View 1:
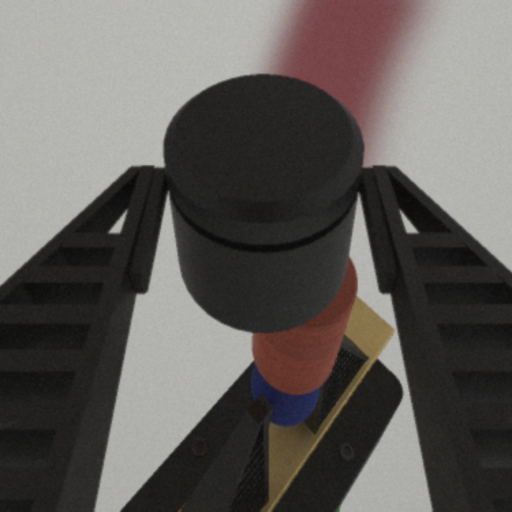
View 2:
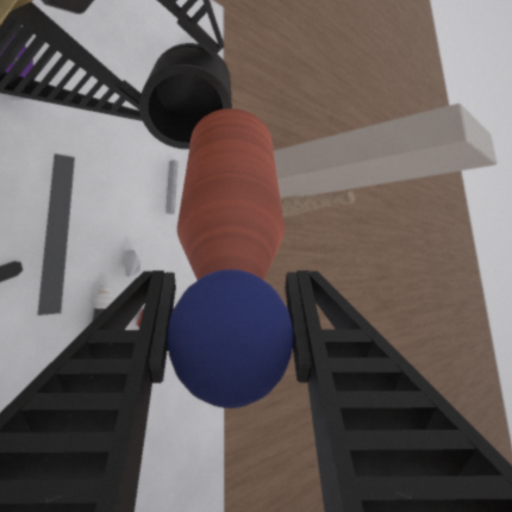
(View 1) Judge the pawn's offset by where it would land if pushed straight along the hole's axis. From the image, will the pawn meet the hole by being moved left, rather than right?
Yes
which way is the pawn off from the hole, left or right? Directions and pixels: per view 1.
right
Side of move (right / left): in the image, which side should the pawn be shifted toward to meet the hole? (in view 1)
Left
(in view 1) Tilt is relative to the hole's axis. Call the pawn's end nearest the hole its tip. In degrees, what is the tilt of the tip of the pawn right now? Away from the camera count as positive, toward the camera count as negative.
-2°
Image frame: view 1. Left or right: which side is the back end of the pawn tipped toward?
Left
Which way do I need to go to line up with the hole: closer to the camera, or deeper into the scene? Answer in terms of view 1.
Closer to the camera.
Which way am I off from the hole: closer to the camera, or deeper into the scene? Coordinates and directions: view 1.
Deeper into the scene.
